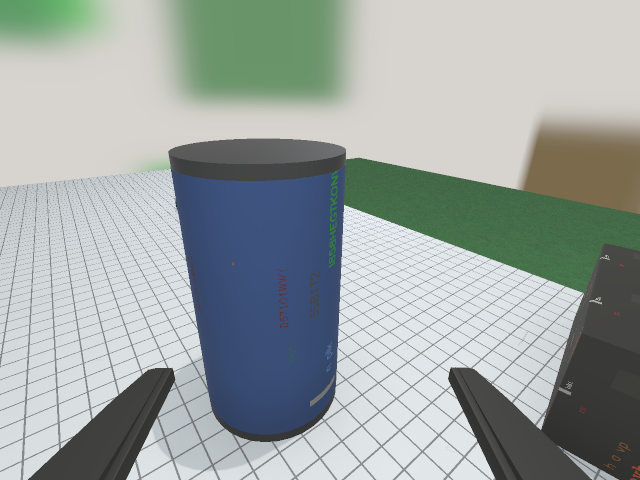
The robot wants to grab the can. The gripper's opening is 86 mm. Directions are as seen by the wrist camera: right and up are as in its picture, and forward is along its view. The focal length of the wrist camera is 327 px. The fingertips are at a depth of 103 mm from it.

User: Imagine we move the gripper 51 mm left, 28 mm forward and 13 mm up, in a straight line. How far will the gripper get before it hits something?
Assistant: About 52 mm

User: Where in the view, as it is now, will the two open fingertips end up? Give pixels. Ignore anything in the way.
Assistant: (79, 311) and (295, 311)

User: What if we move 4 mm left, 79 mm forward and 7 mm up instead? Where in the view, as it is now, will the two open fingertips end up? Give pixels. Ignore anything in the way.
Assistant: (230, 302) and (385, 303)

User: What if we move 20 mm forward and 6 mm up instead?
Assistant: (198, 335) and (428, 335)

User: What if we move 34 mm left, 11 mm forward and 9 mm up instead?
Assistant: (92, 334) and (340, 334)

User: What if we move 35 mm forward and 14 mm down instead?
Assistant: (212, 372) and (416, 372)
